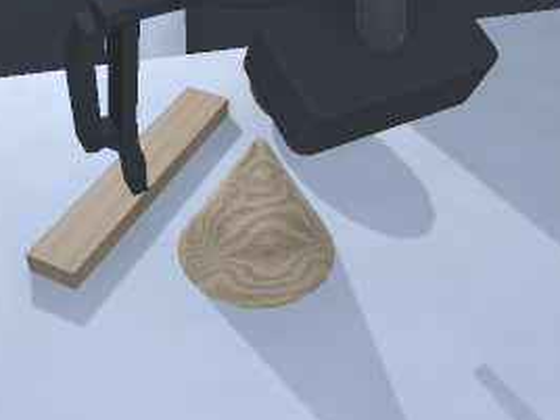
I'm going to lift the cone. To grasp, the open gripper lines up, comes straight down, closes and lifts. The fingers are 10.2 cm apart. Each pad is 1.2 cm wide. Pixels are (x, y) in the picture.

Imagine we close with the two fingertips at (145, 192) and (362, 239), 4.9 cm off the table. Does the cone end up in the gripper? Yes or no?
No
